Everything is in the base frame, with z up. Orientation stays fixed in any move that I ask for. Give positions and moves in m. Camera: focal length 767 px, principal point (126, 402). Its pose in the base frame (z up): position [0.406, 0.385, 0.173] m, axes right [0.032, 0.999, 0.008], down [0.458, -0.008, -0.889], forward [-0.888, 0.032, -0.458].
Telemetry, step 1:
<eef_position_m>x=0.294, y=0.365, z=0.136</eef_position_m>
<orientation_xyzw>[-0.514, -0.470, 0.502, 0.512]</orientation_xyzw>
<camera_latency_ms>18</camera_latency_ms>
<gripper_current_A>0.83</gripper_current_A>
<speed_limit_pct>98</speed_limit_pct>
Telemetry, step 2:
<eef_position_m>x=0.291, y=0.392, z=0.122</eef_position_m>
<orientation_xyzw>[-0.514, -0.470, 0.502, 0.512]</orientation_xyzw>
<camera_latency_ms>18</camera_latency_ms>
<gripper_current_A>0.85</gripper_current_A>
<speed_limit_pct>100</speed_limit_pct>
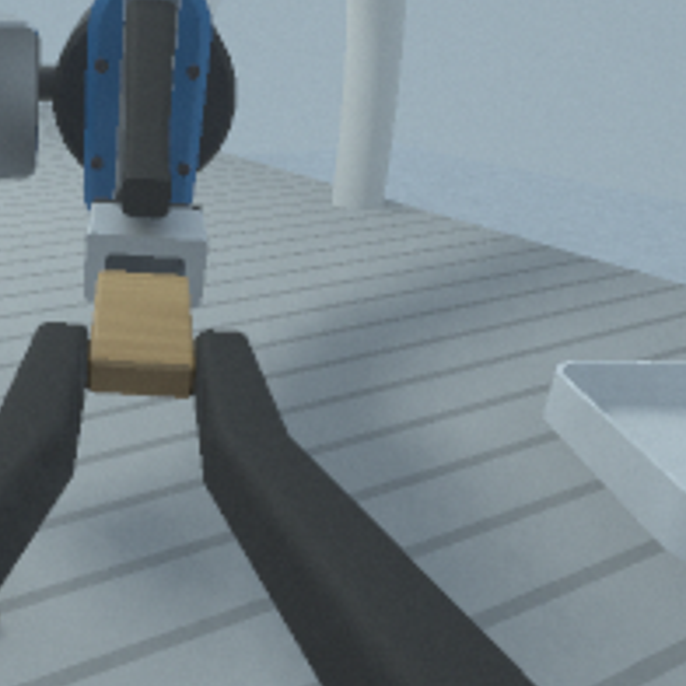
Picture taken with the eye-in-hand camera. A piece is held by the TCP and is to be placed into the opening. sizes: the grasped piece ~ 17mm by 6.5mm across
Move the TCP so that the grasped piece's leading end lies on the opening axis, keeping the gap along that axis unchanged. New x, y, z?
x=0.290, y=0.393, z=0.115
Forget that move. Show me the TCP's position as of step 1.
x=0.294, y=0.365, z=0.136
